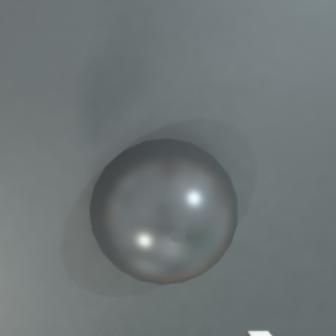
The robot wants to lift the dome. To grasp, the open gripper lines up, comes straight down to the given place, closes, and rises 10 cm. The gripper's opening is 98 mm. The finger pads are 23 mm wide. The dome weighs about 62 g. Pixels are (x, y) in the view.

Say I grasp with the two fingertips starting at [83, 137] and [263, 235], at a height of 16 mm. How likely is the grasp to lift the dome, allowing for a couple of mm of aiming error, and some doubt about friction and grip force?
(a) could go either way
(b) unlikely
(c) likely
a
